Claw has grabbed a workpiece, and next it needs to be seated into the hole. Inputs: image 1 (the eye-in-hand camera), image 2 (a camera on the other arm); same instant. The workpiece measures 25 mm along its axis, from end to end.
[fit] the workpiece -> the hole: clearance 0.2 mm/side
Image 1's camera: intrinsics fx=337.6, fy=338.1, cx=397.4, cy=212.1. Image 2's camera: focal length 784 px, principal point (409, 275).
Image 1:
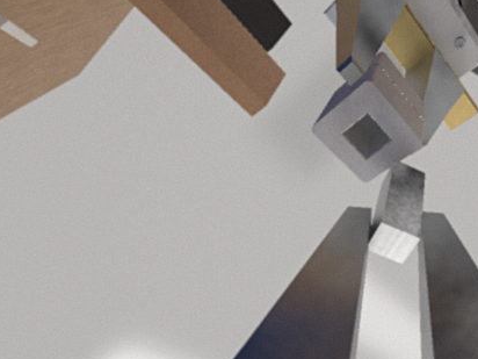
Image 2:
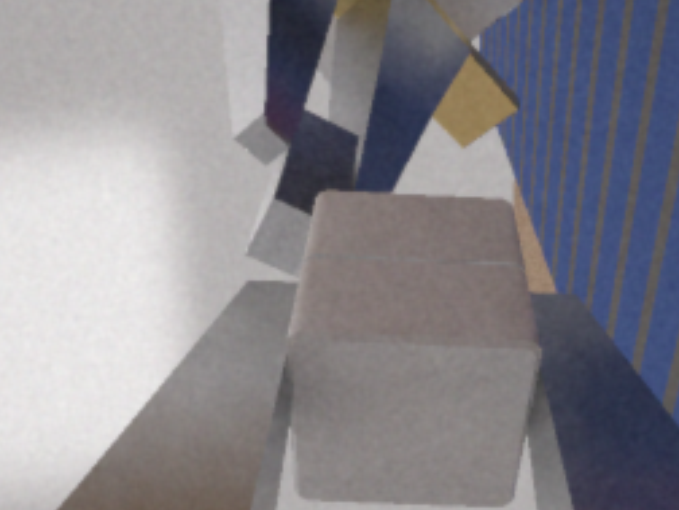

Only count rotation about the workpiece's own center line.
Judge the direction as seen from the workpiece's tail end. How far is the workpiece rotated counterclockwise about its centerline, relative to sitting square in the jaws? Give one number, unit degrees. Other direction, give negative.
-20
